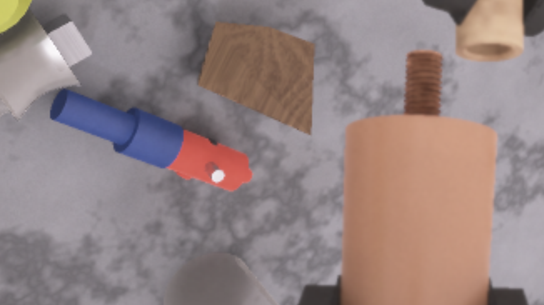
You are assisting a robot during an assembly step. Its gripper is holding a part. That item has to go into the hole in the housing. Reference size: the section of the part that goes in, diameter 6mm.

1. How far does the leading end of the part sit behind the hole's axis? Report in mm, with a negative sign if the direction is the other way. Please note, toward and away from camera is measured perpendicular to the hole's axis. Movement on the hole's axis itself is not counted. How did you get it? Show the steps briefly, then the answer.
Tip at [424, 55], hole at [489, 51]
Gap along the axis ≈ 1.3 mm
Pushed straight in, it lands at [424, 47]
Its miss has a component of 4.0 px toward the viewer
Scale that way ≈ 1.99 px/mm
Offset = 4.0 / 1.99 = 2.0 mm
Final answer: -2.0

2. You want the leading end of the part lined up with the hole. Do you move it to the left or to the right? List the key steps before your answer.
Tip at [424, 55], hole at [489, 51]
Gap along the axis ≈ 1.3 mm
Pushed straight in, it lands at [424, 47]
Its miss has a component of 64.3 px to the left
Scale that way ≈ 6.24 px/mm
Offset = 64.3 / 6.24 = 10.3 mm
Final answer: right

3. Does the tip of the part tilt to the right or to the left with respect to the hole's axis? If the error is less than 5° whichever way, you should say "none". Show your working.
Tip at [424, 55]
30 mm back along its center line: [416, 244]
If it were straight, that would be at [422, 244]
The difference has a component of 5.7 px to the left
At about 6.61 px/mm, that's 5.7 / 6.61 = 0.9 mm
Its tail end leans asin(0.9 / 30) = 2° that way, so its tip points to the right
Final answer: none

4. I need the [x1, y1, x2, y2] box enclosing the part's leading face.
[406, 49, 442, 60]

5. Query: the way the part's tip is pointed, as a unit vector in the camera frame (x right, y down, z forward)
[0.05, -0.97, 0.23]

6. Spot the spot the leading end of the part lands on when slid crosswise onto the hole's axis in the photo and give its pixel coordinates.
[489, 58]
